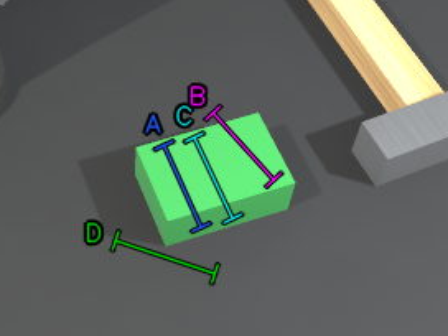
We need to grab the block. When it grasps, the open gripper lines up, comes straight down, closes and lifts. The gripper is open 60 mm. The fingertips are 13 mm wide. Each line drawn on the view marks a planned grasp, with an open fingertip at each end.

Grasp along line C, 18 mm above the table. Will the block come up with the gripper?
Yes
